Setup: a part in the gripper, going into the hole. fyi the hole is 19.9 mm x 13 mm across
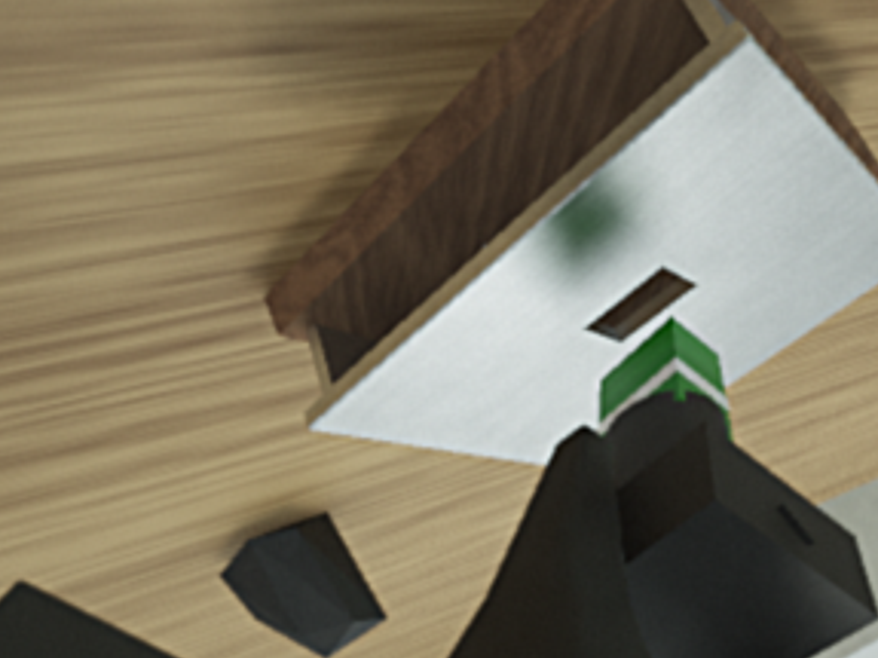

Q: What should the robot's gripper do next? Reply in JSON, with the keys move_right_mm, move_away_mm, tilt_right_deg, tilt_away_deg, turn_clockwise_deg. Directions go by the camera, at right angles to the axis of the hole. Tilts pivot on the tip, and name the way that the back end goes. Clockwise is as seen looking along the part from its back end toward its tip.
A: {"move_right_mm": 1.7, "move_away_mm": 1.1, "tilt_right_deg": 12, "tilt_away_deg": 32, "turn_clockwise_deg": 5}
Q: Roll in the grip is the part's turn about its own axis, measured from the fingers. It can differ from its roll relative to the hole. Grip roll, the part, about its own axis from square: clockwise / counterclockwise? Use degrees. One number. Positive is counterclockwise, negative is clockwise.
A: 5
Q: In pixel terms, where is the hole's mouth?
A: (640, 306)
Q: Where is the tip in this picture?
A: (658, 364)
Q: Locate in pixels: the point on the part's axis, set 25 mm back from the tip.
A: (664, 454)
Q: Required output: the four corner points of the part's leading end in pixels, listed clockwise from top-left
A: (602, 377), (671, 315), (715, 352), (646, 410)
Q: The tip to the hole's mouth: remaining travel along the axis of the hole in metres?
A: 0.0130 m
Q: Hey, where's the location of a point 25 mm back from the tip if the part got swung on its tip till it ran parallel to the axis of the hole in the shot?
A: (715, 485)
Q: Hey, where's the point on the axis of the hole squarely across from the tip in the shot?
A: (667, 363)
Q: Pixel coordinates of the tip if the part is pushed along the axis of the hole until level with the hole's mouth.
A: (631, 308)
